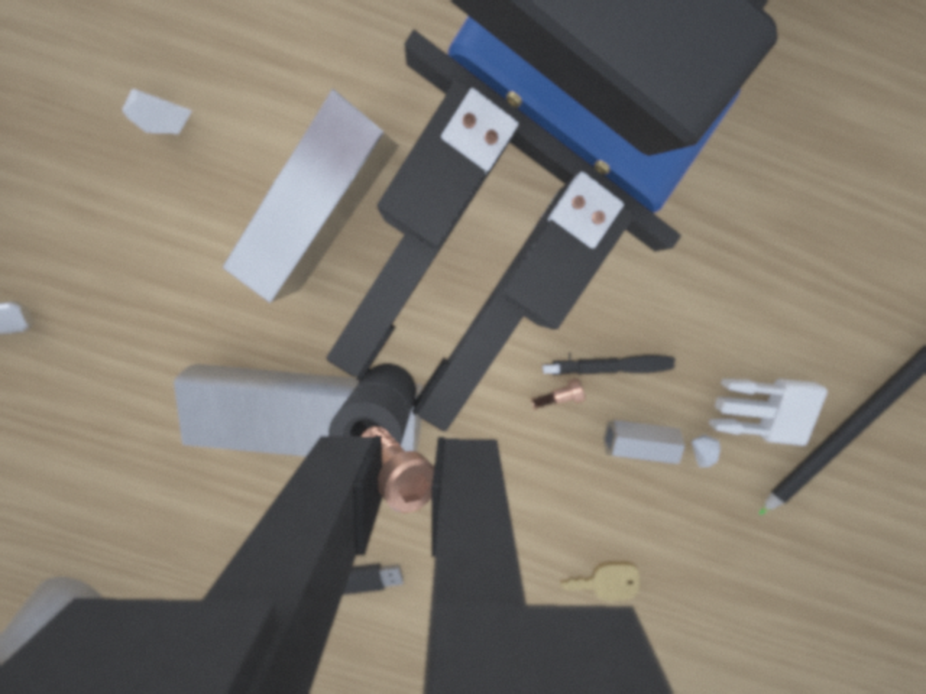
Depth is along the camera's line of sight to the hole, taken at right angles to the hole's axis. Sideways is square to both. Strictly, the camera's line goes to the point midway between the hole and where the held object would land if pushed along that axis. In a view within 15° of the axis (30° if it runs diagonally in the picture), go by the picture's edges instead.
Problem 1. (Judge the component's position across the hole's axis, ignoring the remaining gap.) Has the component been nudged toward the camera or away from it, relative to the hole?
Toward it
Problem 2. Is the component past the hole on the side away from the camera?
No
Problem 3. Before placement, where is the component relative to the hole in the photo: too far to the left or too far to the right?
It's too far to the right.
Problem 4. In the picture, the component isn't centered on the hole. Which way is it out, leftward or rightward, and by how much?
Rightward, 2.7 mm
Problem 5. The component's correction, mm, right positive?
-2.7 mm
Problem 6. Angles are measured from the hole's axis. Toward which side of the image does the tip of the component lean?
Left
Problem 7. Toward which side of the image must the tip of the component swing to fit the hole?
Right
